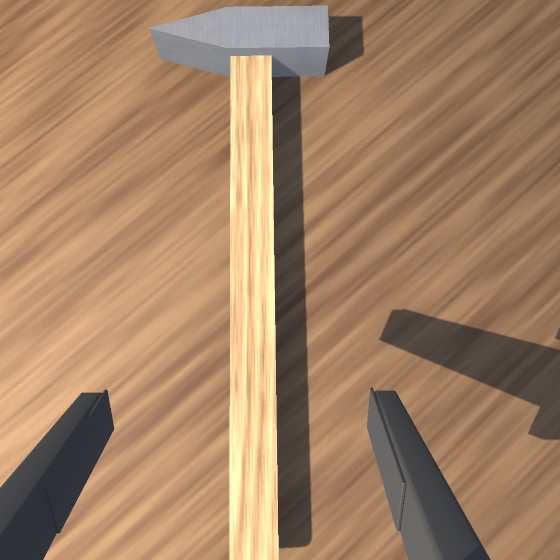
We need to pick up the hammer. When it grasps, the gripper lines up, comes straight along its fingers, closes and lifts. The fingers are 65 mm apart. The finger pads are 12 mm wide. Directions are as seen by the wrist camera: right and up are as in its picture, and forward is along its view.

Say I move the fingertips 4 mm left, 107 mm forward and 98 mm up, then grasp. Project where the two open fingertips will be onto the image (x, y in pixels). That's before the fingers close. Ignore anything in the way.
(188, 149) and (317, 148)

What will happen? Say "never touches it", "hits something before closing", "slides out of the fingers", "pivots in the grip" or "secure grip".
secure grip

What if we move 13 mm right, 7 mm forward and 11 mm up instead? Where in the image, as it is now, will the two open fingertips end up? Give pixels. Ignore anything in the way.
(169, 360) and (411, 358)

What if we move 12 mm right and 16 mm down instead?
(159, 471) and (416, 469)
